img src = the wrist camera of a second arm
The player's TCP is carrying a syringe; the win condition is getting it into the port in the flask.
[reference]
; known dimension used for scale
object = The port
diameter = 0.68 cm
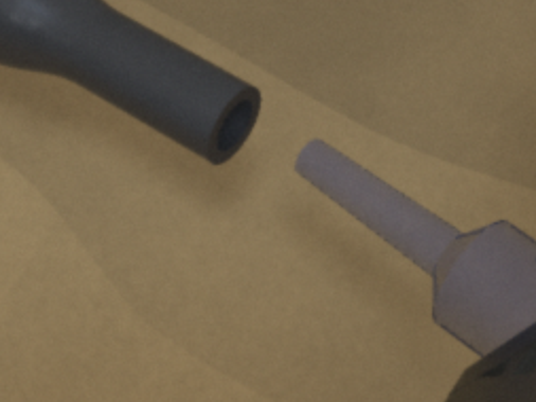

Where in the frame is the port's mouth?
x=234, y=125
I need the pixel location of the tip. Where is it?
x=308, y=155
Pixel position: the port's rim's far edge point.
x=244, y=131
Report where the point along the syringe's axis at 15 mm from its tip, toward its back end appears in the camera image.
x=411, y=229
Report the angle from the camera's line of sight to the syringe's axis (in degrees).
64
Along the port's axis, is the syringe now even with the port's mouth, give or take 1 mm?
no
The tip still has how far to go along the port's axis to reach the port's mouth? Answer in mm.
11.4 mm
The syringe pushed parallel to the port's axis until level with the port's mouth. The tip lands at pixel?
x=227, y=110
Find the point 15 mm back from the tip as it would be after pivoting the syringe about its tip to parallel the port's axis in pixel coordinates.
x=422, y=220
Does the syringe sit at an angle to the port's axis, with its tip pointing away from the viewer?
yes
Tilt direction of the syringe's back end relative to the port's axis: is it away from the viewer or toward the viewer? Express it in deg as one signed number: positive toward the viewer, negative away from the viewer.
5
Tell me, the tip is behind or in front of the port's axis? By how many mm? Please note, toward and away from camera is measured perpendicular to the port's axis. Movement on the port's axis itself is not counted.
4.0 mm in front
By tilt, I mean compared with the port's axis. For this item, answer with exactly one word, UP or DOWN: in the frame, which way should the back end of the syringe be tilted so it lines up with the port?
UP
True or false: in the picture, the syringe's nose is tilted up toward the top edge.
True
